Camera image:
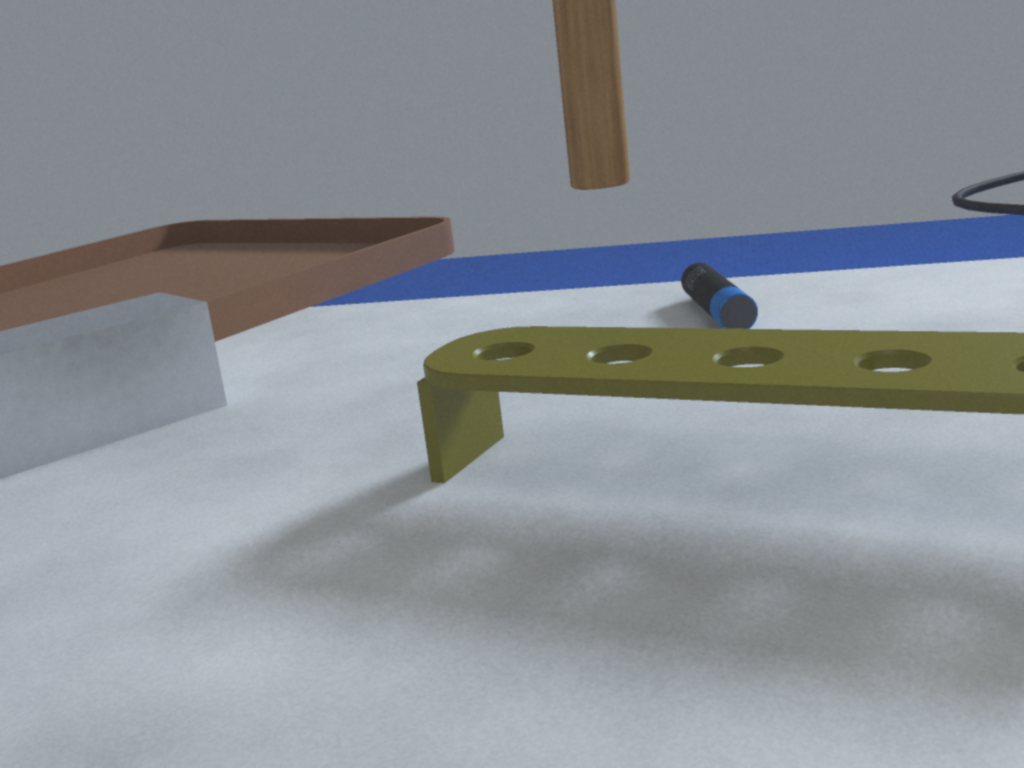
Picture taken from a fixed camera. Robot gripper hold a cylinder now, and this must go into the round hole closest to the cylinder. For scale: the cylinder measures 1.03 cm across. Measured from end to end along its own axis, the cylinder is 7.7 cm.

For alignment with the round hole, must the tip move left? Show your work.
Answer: Tip at [600, 185], round hole at [619, 353]
Gap along the axis ≈ 30.4 mm
Pushed straight in, it lands at [616, 355]
Its miss has a component of 3.4 px left
Scale that way ≈ 5.61 px/mm
Offset = 3.4 / 5.61 = 0.6 mm
Answer: No
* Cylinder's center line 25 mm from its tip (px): [586, 33]
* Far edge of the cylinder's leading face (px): [600, 181]
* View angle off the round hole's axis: 74 degrees
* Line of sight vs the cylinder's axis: 82 degrees
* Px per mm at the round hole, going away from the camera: 1.5
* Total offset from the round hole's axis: 1.1 mm
